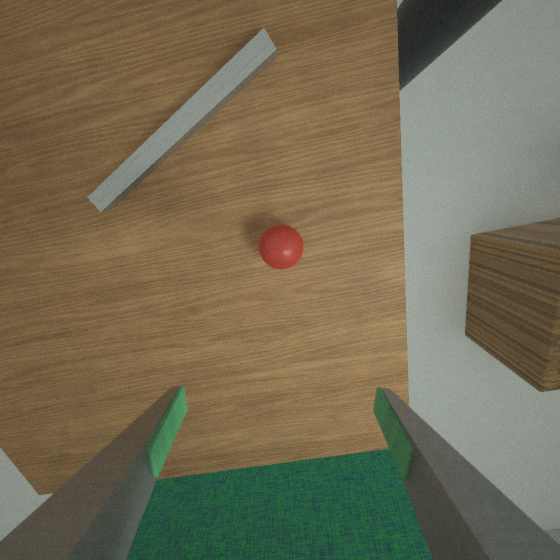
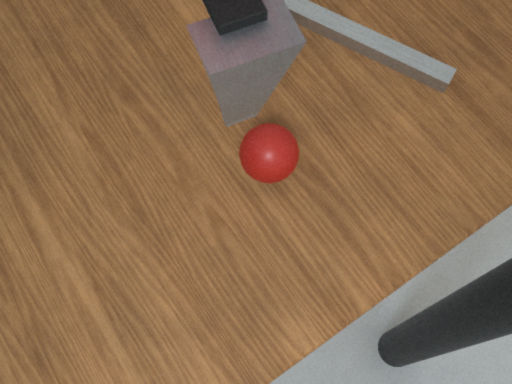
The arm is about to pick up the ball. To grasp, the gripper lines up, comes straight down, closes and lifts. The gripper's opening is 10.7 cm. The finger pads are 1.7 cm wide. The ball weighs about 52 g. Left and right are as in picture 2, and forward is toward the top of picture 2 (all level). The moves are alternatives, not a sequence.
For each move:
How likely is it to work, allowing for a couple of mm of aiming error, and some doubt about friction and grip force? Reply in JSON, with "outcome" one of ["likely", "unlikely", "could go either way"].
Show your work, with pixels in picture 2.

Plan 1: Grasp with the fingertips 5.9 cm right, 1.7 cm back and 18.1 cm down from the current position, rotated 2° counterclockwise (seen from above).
Open fingertips: (259, 138) and (313, 239)
Their height above the table: 3.2 cm
Way in: a finger hits the ball at (263, 127).
Answer: {"outcome": "unlikely"}

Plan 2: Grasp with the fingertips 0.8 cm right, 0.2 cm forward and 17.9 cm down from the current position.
Open fingertips: (206, 118) and (251, 218)
Their height above the table: 3.5 cm
Way in: clear.
Between the pads: nothing. They close 0.6 cm to the side of it.
Answer: {"outcome": "unlikely"}

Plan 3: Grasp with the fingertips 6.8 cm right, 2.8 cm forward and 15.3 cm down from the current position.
Open fingertips: (272, 79) and (324, 179)
Their height above the table: 6.0 cm
Way in: clear.
Between the pads: nothing. They close 1.1 cm short of it.
Answer: {"outcome": "unlikely"}
